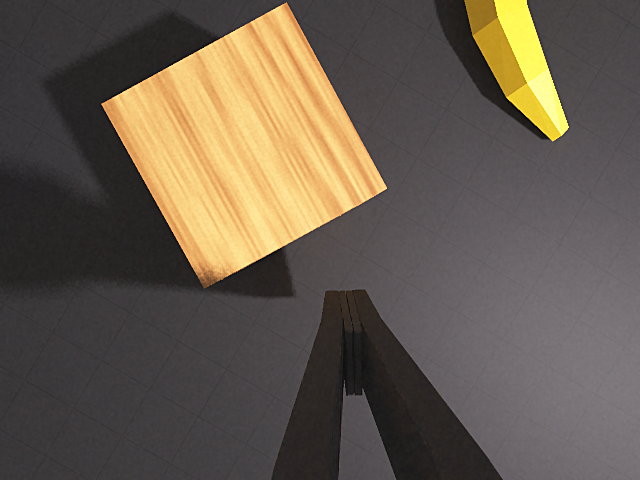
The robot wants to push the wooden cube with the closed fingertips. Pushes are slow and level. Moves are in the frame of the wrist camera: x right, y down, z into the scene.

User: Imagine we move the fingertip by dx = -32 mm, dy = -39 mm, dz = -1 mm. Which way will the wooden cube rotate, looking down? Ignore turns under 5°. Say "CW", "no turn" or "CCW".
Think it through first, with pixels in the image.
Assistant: The push goes from (345, 318) to (258, 212).
In the image, it goes mostly up.
The center of mass is at (259, 163).
The push's line passes left of the center of mass.
Pushing up, left of the center of mass, turns it clockwise.
Answer: CW

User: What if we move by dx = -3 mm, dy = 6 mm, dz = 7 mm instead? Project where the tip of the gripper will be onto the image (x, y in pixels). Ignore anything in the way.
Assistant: (337, 329)

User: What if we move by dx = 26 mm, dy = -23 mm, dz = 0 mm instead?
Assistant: (417, 255)

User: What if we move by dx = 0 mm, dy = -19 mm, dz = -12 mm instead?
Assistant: (347, 267)

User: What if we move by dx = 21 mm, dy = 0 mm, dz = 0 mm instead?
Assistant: (401, 318)

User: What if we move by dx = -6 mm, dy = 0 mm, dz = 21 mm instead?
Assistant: (329, 308)

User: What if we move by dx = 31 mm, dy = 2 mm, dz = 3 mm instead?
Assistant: (428, 322)
